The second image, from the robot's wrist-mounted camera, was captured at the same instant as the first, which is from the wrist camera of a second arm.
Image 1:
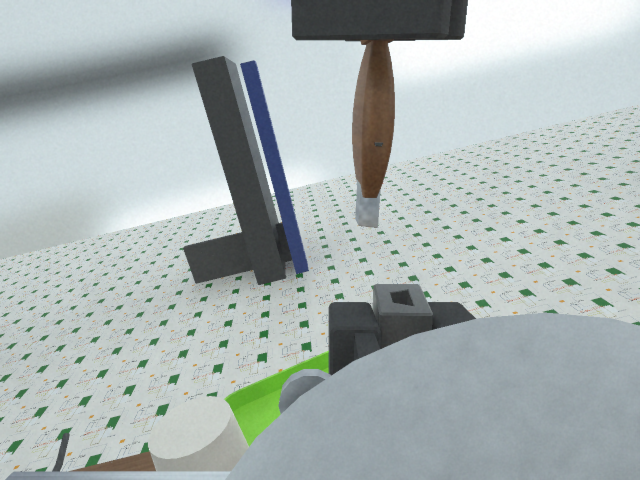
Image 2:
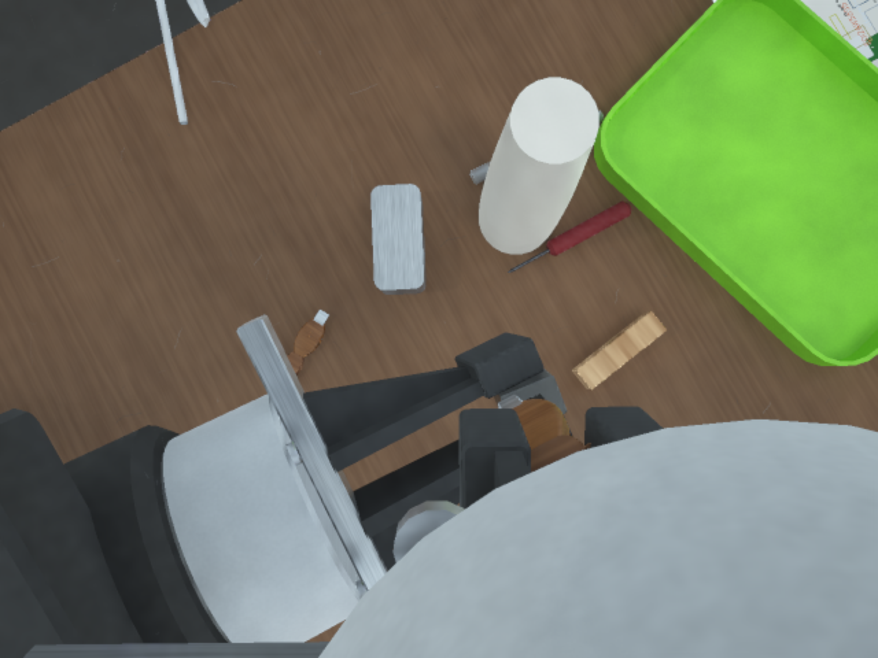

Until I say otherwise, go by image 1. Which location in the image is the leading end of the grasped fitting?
[365, 222]
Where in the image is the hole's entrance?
[401, 297]
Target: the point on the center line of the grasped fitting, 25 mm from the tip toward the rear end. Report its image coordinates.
[375, 68]
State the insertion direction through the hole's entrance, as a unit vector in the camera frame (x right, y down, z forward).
[0.00, 0.95, 0.32]
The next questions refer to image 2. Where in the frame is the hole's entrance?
[534, 405]
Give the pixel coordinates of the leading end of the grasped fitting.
[509, 404]
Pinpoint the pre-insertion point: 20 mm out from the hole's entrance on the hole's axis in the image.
[556, 430]
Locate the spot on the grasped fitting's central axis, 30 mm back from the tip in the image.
[547, 458]
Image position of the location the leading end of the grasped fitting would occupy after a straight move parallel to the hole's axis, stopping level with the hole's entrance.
[495, 385]
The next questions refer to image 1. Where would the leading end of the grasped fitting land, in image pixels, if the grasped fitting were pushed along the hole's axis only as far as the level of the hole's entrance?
[362, 313]
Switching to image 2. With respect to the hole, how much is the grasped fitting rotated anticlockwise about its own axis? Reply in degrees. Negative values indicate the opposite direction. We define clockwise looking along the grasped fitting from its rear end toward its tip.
5.1
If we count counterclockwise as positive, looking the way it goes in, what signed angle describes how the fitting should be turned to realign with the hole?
-5.1°
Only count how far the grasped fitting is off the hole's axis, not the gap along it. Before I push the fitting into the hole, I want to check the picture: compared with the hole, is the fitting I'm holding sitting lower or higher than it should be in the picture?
higher
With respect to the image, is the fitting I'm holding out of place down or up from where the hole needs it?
up
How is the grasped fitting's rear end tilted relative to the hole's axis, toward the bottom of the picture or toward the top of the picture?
down
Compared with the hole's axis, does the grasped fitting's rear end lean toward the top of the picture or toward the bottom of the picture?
down
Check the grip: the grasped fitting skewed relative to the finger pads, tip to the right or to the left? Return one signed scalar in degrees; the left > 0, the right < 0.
5.4
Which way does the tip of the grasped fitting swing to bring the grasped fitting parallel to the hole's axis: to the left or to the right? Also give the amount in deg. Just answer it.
right, 0.8°
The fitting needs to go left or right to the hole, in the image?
Right
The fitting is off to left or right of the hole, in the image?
Left
